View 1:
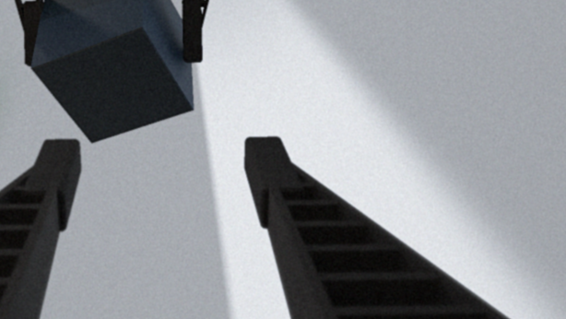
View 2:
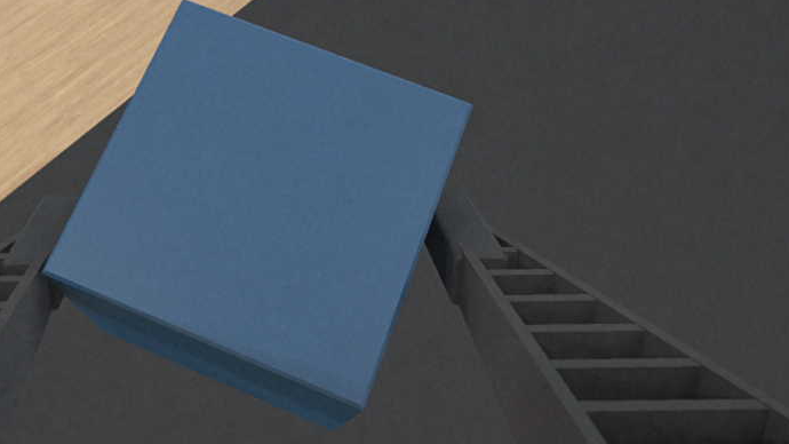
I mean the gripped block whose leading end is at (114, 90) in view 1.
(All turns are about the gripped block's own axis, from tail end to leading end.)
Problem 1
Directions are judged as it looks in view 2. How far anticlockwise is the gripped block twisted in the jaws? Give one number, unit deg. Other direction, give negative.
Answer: -23
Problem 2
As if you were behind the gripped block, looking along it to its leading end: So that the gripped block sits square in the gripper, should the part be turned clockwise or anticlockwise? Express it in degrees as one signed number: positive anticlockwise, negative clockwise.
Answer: 23
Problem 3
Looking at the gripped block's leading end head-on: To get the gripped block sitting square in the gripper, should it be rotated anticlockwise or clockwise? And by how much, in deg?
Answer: Clockwise, 23°
